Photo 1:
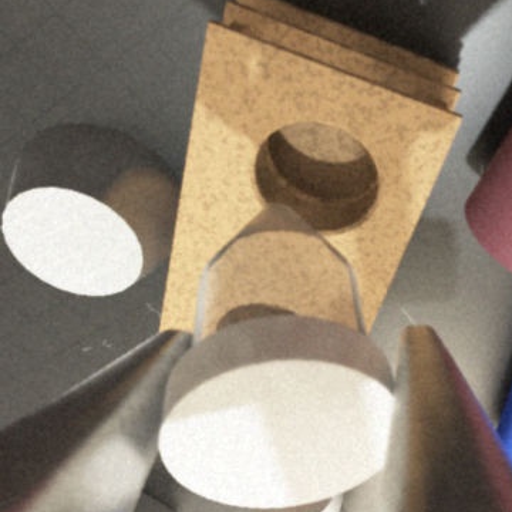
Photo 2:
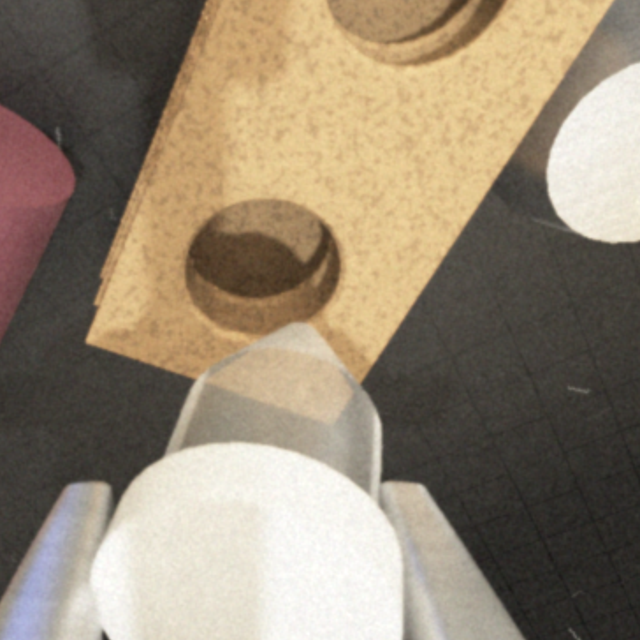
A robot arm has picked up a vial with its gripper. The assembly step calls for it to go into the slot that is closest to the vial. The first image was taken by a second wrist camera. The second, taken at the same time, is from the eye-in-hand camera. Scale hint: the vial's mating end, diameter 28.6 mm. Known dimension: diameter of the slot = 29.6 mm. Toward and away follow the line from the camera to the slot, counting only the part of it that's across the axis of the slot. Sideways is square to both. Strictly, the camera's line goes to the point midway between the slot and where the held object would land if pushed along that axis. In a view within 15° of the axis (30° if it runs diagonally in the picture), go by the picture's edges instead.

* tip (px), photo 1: (277, 216)
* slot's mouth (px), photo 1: (316, 181)
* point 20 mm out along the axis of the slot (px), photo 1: (302, 228)
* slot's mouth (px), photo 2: (262, 275)
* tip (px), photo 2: (299, 340)
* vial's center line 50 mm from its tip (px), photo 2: (253, 557)
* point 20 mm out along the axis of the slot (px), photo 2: (269, 334)
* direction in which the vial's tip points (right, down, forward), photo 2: [0.20, -0.53, 0.82]
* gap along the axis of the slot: 0.0187 m
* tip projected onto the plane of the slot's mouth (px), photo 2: (290, 285)
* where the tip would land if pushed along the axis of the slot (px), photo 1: (292, 173)
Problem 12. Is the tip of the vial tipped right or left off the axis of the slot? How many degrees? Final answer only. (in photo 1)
left, 12°
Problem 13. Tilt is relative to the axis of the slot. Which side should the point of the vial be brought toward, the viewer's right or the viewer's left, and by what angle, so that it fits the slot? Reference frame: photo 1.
The viewer's right, 12°
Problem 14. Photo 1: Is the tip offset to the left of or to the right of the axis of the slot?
left
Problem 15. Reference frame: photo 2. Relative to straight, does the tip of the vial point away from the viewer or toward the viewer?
away
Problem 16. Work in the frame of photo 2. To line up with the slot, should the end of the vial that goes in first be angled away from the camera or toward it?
toward
